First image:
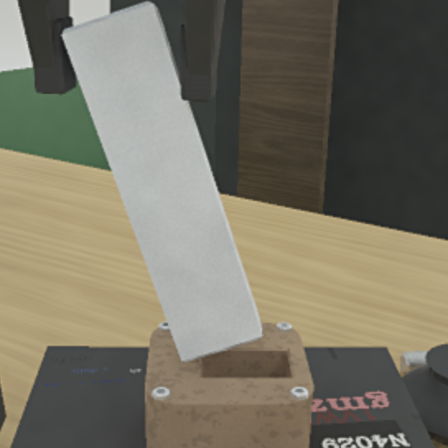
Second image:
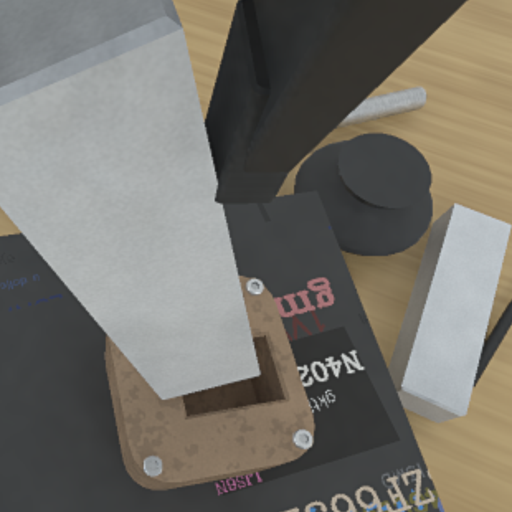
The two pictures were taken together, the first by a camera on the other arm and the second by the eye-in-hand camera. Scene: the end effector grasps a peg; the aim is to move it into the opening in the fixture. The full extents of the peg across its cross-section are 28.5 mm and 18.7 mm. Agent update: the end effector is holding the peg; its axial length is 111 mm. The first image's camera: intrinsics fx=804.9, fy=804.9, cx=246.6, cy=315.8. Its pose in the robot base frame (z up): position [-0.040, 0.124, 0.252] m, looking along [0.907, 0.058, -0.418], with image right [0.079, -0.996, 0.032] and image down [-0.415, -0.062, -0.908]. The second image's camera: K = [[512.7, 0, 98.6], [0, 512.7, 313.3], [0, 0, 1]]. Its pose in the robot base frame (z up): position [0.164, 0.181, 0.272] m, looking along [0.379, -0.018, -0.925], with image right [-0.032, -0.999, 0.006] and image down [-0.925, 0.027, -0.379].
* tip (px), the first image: (223, 342)
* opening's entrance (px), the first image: (245, 362)
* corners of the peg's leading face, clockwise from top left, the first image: (188, 345), (257, 323), (260, 339), (186, 362)
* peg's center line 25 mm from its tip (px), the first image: (199, 276)
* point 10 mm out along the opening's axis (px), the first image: (246, 336)
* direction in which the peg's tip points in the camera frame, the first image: [0.30, 0.90, 0.30]
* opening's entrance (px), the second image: (228, 373)
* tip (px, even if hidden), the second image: (203, 359)
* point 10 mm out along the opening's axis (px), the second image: (236, 364)
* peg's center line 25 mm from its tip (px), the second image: (186, 325)
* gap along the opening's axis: 5 mm
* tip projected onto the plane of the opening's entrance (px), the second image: (199, 364)
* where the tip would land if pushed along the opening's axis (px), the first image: (222, 356)
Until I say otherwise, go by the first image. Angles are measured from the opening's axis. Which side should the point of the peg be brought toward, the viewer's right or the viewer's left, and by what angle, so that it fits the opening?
The viewer's left, 19°
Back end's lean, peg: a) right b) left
b
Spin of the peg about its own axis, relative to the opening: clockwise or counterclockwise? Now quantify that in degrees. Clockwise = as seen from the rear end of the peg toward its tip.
0°
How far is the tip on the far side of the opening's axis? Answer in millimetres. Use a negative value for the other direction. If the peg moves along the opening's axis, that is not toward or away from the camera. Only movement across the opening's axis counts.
+4
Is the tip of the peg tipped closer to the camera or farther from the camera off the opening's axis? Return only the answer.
closer
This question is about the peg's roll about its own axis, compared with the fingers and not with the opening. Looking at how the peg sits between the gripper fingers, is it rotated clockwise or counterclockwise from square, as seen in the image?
Counterclockwise
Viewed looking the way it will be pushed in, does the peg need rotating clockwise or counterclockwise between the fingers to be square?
clockwise
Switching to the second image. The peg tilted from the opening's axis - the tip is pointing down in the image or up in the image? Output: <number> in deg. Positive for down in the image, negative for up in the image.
+4
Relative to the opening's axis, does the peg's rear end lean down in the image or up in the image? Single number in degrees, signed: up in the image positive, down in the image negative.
+4
